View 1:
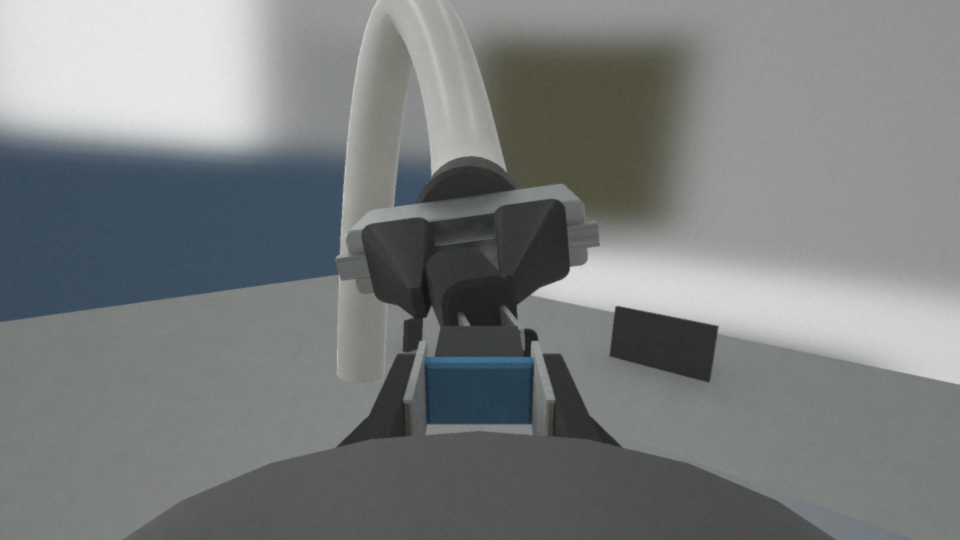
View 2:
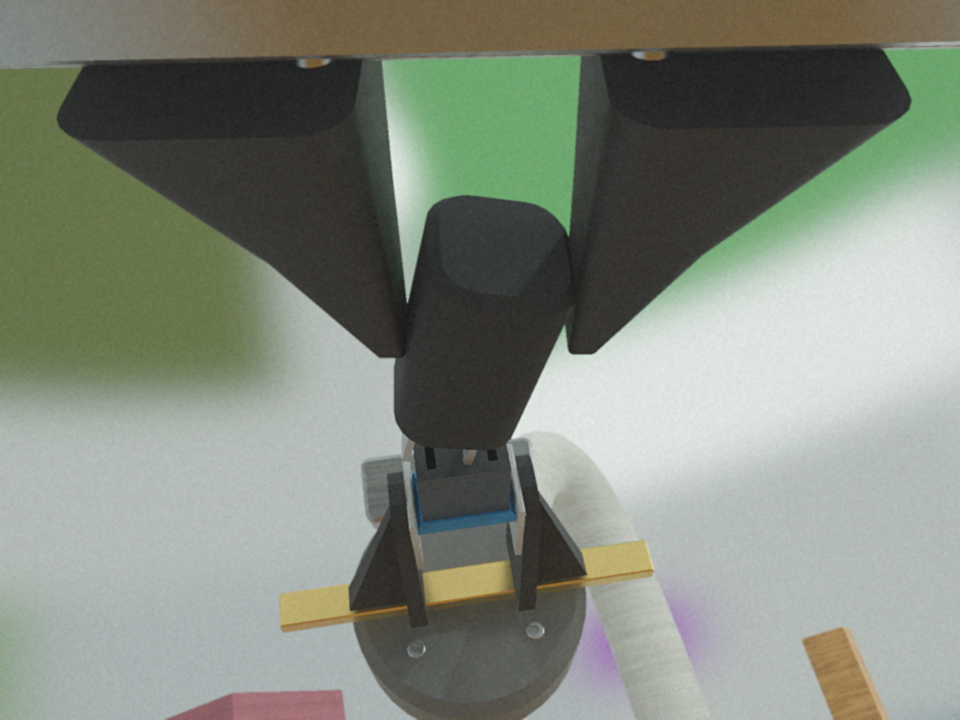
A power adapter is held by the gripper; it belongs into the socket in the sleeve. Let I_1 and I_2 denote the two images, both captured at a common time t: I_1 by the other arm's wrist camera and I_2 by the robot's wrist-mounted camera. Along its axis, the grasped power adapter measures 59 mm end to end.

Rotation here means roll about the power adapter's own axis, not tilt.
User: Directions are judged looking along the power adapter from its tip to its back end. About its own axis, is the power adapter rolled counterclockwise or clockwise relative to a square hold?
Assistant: Clockwise

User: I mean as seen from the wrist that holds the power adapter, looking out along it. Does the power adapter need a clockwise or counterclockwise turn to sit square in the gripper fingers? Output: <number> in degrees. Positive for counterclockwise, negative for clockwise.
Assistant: -3

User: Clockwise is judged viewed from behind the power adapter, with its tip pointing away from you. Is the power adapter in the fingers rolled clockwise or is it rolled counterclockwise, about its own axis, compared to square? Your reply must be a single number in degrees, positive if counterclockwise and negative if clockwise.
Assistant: 3

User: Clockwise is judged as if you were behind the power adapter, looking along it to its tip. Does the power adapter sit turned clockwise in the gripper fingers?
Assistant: No

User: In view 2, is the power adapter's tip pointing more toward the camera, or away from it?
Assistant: Away

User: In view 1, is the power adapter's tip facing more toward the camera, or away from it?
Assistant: Toward
